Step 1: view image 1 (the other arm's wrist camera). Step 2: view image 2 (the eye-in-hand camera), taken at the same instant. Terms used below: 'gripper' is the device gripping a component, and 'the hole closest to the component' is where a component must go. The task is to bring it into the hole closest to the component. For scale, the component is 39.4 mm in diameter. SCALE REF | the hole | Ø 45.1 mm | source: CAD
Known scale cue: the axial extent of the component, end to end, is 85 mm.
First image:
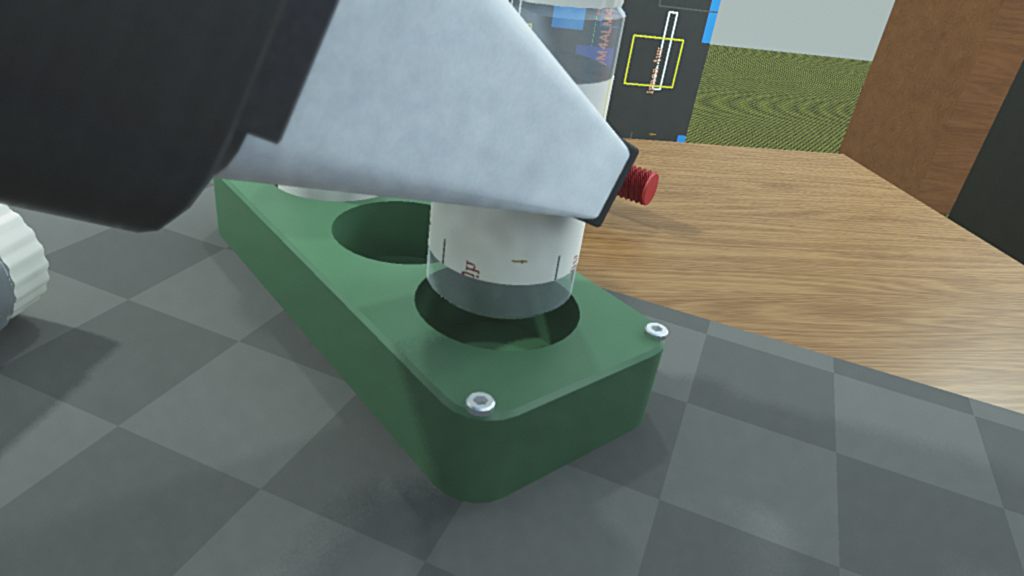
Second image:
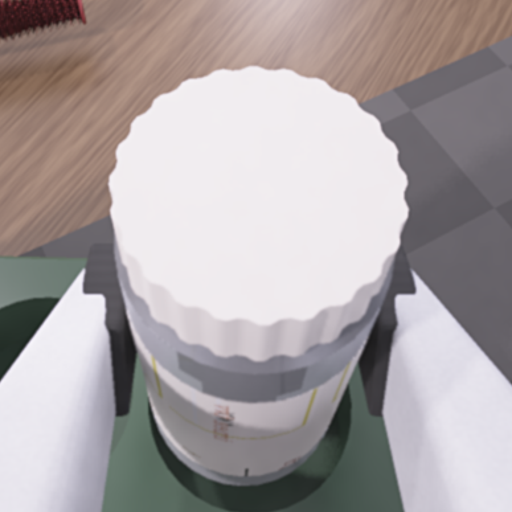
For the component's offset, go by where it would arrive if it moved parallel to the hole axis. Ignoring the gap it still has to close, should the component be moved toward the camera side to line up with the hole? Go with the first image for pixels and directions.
Yes
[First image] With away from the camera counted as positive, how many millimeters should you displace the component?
-2 mm
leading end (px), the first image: [499, 283]
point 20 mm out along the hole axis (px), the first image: [506, 236]
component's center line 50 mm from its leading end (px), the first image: [523, 99]
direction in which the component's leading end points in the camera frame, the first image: [-0.12, 0.86, 0.50]
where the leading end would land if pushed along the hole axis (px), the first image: [497, 298]
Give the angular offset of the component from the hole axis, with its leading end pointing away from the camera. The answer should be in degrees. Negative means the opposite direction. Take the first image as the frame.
0.0
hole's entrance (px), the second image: [249, 399]
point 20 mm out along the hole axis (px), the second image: [253, 370]
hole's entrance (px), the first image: [497, 302]
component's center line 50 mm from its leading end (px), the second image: [249, 294]
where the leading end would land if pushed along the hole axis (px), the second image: [241, 393]
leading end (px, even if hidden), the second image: [241, 387]
